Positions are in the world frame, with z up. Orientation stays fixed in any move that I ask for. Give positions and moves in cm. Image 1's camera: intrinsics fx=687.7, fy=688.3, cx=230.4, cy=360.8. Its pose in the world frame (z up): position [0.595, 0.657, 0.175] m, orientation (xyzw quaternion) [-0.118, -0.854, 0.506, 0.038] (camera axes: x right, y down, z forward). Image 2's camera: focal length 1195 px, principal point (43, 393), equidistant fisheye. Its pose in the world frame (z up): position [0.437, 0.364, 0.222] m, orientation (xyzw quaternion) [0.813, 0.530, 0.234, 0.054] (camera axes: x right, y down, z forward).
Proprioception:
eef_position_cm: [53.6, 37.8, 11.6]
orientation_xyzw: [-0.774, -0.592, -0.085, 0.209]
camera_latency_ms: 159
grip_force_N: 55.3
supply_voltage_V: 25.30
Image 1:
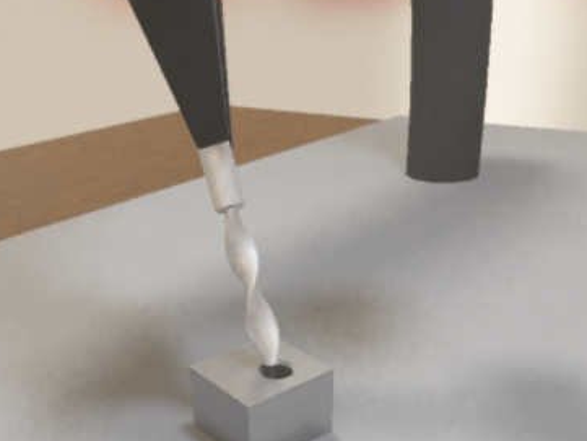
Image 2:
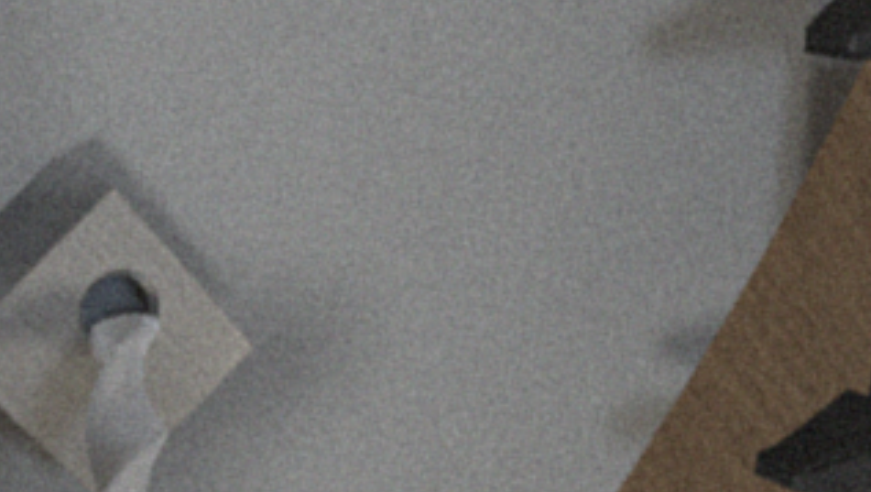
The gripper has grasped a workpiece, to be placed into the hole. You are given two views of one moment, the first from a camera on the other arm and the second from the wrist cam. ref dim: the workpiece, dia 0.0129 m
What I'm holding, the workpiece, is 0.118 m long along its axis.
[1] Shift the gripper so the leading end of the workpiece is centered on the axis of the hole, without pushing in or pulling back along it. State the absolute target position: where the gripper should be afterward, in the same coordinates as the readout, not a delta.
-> [53.4, 37.9, 11.6]

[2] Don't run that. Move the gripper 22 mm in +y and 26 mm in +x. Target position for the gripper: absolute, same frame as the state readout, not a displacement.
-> [56.2, 40.0, 11.6]
